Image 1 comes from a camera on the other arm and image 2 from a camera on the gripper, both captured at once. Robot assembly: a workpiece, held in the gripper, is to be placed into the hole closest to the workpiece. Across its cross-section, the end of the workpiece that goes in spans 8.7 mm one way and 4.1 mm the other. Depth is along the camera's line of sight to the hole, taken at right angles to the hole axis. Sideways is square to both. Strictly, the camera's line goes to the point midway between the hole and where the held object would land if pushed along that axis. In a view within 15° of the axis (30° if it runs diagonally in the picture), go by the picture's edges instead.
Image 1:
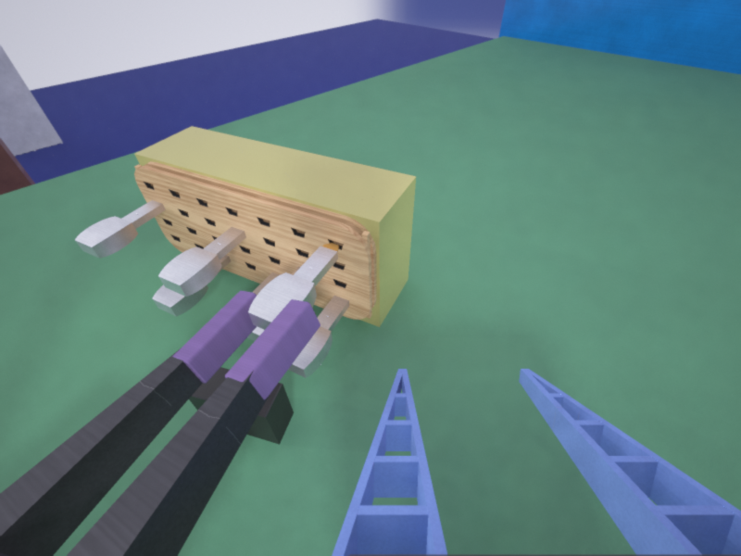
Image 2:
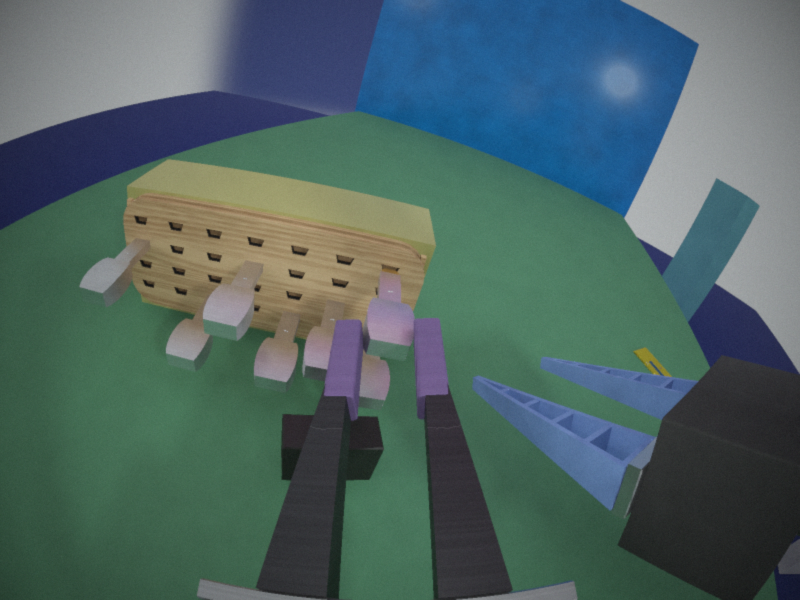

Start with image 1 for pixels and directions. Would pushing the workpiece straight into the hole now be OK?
Yes. It's lined up and straight, so guide it straight in.
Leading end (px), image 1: (335, 245)
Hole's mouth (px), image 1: (335, 245)
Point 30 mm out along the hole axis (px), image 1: (304, 281)
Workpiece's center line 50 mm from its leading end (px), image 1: (278, 310)
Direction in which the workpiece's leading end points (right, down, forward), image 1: [0.45, -0.64, 0.63]
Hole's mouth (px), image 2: (389, 270)
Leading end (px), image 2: (389, 270)
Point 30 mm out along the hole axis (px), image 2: (388, 305)
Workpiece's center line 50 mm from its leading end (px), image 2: (388, 335)
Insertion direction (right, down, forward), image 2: [-0.01, -0.60, 0.80]
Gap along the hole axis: 0.5 mm
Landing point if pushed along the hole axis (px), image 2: (389, 270)
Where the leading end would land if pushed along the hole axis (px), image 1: (335, 245)
